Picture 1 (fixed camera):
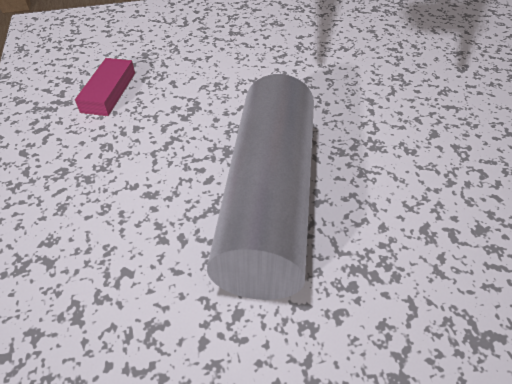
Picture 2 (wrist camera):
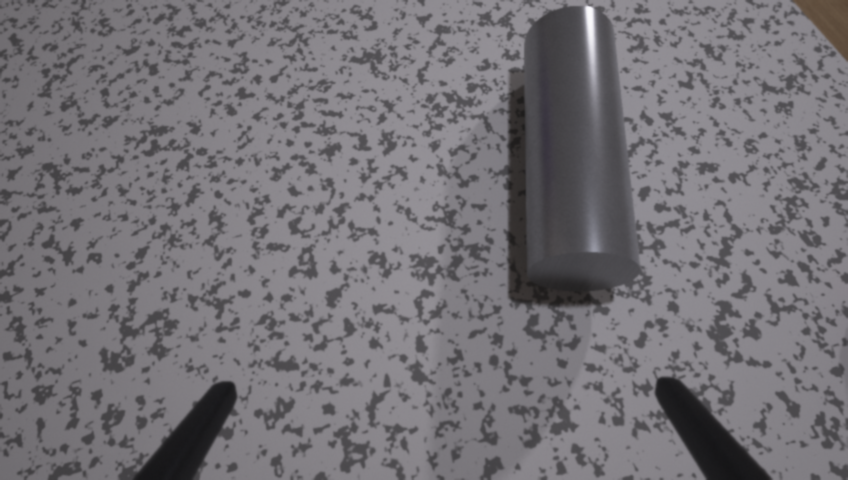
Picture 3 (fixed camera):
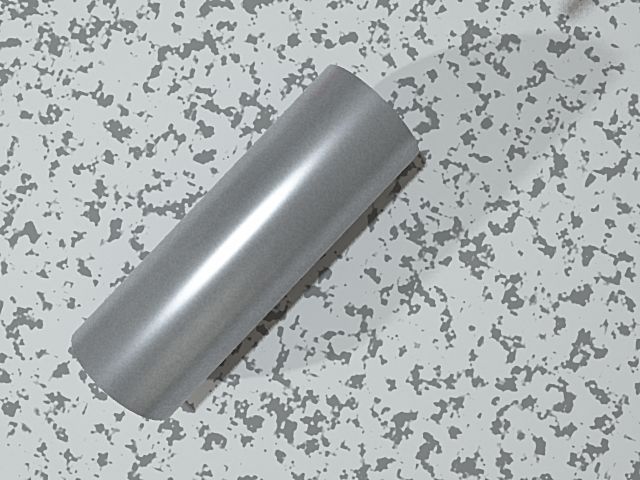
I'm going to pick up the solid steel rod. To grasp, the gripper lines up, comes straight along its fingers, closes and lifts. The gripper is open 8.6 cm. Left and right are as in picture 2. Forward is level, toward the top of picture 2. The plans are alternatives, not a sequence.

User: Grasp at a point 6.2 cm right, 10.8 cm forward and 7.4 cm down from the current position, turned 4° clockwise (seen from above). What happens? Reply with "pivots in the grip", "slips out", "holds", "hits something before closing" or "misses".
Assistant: holds

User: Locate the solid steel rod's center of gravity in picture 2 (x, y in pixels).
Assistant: [574, 144]

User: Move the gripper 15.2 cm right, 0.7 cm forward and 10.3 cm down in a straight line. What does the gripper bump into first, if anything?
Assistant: The eraser

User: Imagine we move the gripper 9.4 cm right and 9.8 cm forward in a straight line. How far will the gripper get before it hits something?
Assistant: All the way

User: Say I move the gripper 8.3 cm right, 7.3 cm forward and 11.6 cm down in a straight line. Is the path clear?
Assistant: No.
